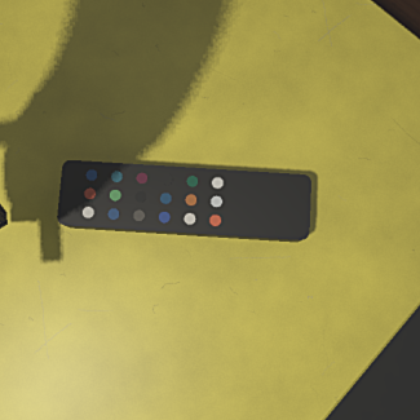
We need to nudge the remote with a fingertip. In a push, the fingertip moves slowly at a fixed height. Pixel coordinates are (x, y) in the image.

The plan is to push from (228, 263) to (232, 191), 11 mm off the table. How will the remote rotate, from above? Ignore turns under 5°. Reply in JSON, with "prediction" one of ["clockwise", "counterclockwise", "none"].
{"prediction": "counterclockwise"}

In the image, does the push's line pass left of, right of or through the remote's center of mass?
Right of it

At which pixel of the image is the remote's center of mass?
(185, 201)
